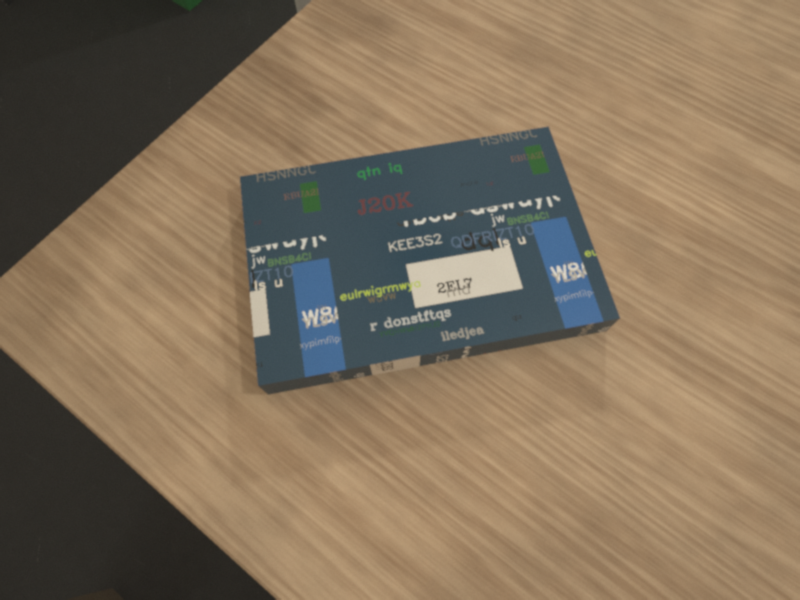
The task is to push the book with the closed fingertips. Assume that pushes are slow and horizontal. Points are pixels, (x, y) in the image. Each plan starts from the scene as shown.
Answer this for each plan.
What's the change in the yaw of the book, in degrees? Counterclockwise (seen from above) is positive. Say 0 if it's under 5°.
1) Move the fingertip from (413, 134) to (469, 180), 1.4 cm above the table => -18
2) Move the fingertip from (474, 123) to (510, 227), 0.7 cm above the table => -28
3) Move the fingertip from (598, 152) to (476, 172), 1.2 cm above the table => 15
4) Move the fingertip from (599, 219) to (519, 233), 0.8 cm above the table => 0
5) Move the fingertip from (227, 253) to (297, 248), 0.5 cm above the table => 0
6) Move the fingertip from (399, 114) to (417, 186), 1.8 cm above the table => 0
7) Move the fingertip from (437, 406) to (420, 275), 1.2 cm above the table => 0
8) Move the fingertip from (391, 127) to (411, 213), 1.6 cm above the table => 0
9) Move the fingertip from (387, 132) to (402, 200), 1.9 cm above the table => 0
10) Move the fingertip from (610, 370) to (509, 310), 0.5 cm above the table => 12
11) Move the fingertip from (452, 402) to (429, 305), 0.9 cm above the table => 0
